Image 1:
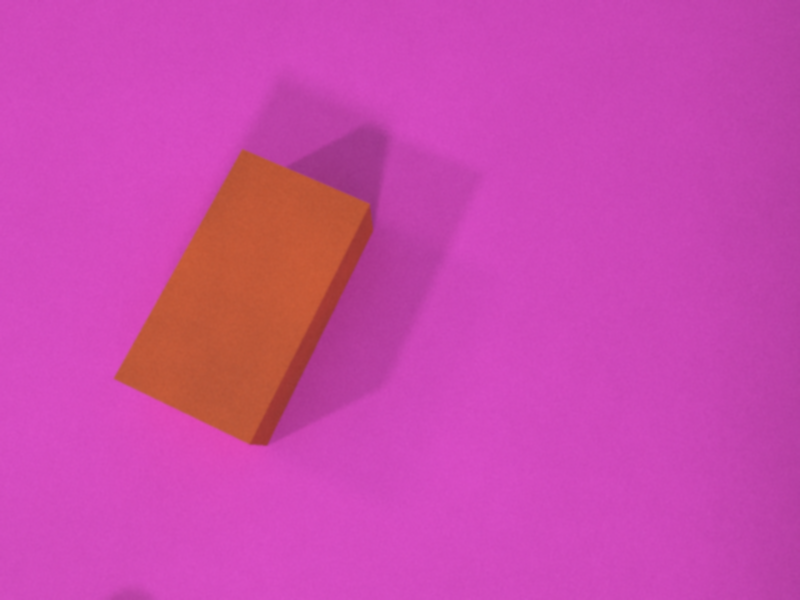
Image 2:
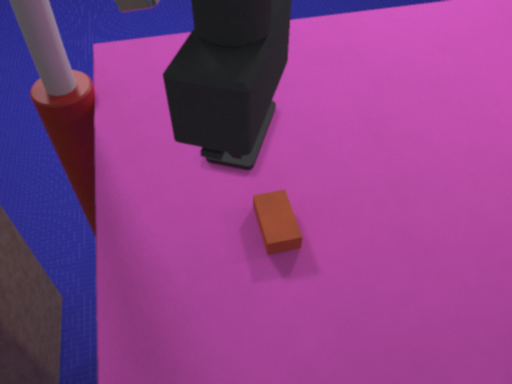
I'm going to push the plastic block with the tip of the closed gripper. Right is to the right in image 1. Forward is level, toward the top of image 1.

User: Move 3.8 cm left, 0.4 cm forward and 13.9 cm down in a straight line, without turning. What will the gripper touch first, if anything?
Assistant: The plastic block
